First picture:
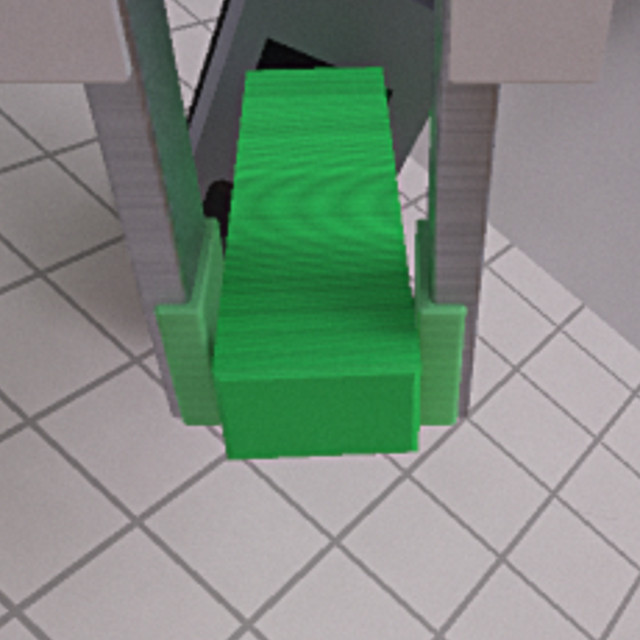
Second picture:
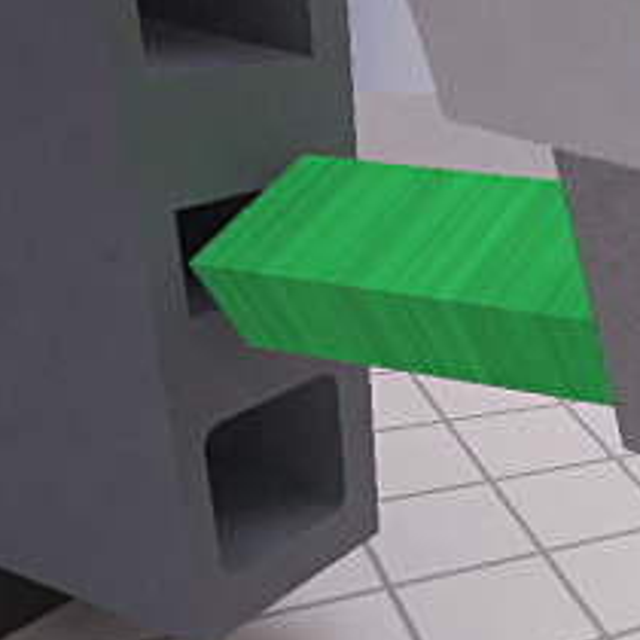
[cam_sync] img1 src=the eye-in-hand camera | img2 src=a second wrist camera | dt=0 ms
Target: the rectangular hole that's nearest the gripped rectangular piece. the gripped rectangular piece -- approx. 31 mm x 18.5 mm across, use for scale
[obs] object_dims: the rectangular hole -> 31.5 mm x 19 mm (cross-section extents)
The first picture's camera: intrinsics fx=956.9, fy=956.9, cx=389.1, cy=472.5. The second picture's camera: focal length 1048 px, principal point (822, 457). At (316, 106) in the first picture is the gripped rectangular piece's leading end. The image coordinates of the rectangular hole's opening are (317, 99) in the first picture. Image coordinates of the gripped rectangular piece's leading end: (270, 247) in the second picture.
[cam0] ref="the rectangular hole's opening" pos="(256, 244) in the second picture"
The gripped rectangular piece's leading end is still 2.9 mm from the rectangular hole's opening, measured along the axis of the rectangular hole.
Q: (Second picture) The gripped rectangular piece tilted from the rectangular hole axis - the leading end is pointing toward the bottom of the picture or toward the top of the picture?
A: down

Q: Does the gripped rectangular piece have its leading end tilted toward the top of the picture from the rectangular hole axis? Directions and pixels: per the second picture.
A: no

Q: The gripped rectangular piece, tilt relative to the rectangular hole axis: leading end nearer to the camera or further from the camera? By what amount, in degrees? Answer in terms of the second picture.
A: further, 3°

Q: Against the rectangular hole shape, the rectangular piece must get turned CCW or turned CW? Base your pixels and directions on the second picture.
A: CW

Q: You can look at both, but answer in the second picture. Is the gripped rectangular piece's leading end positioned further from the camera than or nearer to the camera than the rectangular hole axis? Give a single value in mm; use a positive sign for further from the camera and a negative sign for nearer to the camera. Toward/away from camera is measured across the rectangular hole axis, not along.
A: 0.1
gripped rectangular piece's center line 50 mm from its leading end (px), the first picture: (318, 214)
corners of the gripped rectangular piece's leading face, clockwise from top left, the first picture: (252, 73), (376, 70), (377, 137), (259, 140)
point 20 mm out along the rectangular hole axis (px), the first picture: (312, 147)
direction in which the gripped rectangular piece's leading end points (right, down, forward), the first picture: [-0.06, -0.70, 0.71]
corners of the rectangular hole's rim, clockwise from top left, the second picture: (173, 210), (317, 175), (325, 272), (189, 319)
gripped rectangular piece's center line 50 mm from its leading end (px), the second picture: (511, 280)
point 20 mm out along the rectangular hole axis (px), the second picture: (349, 271)
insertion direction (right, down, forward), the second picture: [-0.93, -0.28, 0.22]
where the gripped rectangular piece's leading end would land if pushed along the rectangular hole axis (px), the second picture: (257, 244)
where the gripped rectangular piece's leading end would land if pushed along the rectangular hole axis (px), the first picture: (317, 99)

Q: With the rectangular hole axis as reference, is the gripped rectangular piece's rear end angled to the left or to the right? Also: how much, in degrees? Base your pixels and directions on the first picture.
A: right, 2°
